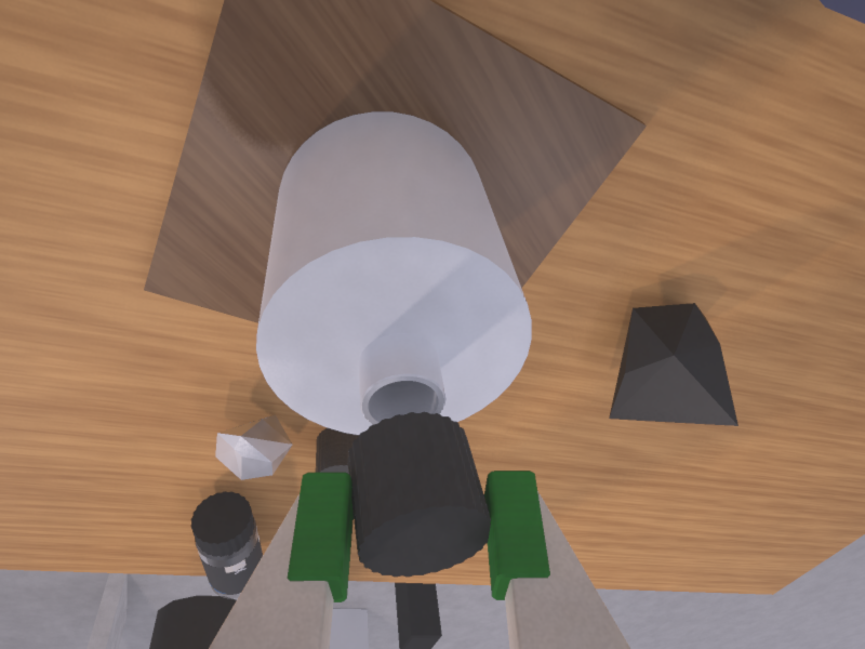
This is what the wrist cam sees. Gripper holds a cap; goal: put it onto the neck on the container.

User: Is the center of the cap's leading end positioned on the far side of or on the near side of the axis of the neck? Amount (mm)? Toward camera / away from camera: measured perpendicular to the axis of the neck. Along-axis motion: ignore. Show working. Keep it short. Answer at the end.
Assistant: Leading end at (408, 451), neck at (403, 404)
Gap along the axis ≈ 8.2 mm
Pushed straight on, it lands at (404, 420)
Its miss has a component of 16.1 px to the far side
Scale that way ≈ 2.91 px/mm
Offset = 16.1 / 2.91 = 5.5 mm
=> 5.5 mm to the far side
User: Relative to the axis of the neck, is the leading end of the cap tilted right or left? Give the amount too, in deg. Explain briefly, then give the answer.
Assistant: Leading end at (408, 451)
20 mm back along its center line: (425, 538)
If it were straight, that would be at (417, 539)
The difference has a component of 8.2 px right
At about 5.34 px/mm, that's 8.2 / 5.34 = 1.5 mm
Its tail end leans asin(1.5 / 20) = 4° that way, so its leading end points left
=> 4° left
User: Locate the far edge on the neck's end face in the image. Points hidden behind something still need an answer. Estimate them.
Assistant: (406, 431)
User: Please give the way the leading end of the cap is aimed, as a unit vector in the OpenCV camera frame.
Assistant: [-0.20, -0.66, 0.72]
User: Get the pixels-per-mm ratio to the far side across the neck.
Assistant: 3.0
